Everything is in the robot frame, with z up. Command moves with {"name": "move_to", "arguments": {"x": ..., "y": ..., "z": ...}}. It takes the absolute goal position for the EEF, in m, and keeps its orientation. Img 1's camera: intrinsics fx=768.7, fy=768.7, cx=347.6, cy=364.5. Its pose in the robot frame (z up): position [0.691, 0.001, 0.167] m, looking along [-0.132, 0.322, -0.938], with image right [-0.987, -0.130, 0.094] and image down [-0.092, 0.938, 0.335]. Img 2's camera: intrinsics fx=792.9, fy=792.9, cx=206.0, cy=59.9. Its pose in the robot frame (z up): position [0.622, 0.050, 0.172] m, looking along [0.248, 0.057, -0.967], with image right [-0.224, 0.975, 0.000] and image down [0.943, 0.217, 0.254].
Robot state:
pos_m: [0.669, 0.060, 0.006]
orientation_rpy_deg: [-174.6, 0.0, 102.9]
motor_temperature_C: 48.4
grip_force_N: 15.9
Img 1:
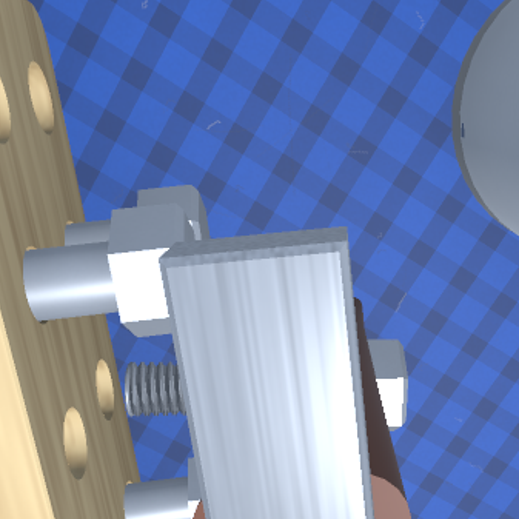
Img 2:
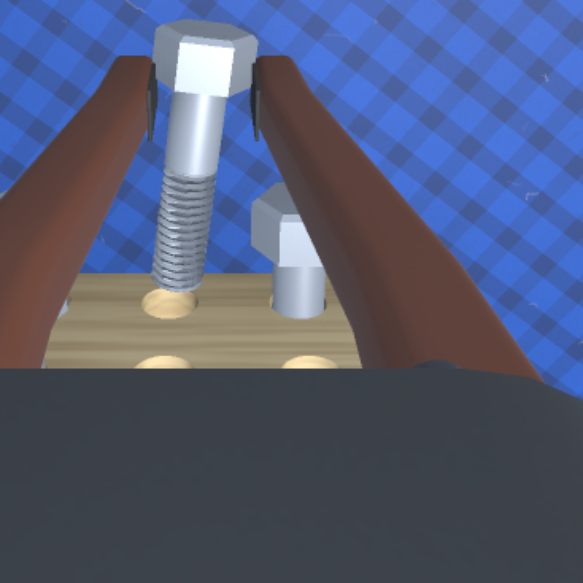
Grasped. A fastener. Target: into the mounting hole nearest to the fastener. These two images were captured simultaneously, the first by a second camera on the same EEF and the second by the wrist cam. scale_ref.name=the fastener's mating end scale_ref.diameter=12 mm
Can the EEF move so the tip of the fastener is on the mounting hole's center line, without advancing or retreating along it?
{"name": "move_to", "arguments": {"x": 0.669, "y": 0.059, "z": 0.009}}

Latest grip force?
15.9 N
